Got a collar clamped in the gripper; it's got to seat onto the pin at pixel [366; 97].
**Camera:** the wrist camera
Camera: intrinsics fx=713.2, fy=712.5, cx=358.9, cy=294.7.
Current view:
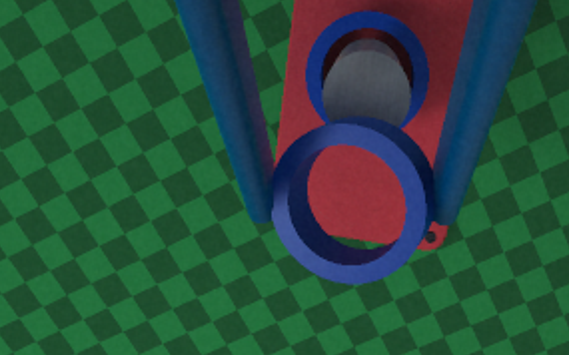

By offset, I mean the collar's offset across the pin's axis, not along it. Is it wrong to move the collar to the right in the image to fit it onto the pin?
No
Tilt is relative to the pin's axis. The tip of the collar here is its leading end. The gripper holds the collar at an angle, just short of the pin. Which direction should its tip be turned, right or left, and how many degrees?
Left, 15 degrees
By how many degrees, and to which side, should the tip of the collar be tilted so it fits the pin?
15° to the left
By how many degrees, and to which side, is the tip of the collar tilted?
15° to the right
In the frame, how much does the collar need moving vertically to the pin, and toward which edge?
22.4 mm, toward the top edge
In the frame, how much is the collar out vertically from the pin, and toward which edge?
22.4 mm, toward the bottom edge
